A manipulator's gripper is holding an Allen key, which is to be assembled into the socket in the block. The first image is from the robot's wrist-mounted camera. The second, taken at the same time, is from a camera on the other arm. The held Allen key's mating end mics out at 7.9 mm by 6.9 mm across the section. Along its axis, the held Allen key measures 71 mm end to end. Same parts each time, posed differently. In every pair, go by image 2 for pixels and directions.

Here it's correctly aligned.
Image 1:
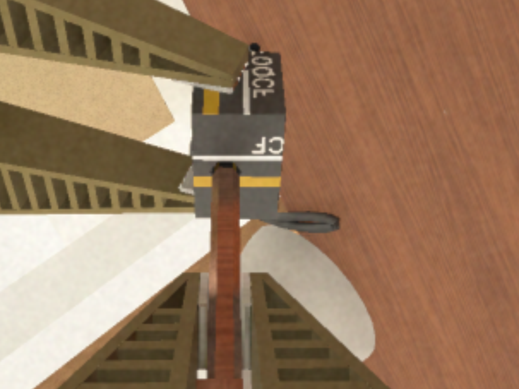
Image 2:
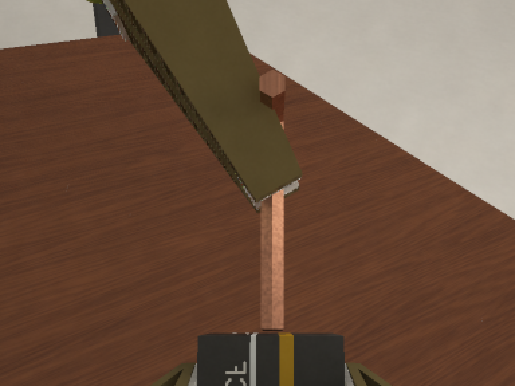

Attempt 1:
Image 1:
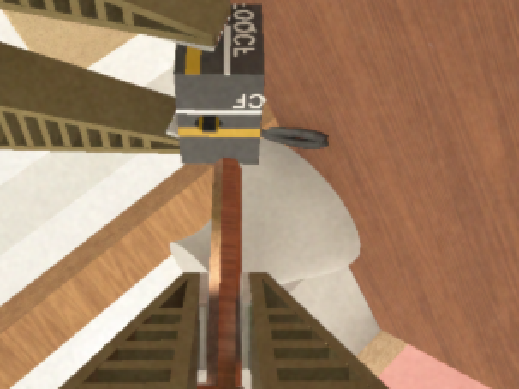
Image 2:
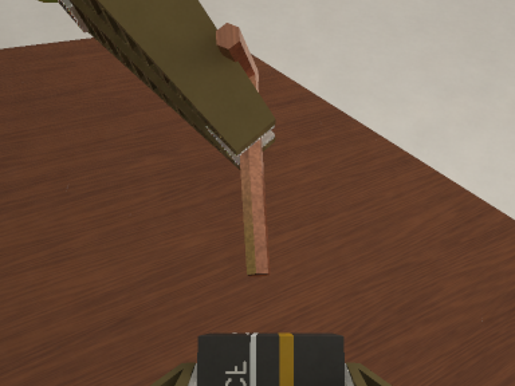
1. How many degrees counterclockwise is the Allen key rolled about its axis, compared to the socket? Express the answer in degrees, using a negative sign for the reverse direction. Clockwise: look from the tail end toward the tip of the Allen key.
-10
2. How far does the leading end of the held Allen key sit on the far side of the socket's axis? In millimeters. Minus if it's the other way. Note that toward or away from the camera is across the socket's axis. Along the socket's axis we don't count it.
5.8
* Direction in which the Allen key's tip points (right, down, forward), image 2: [0.06, 1.00, -0.07]
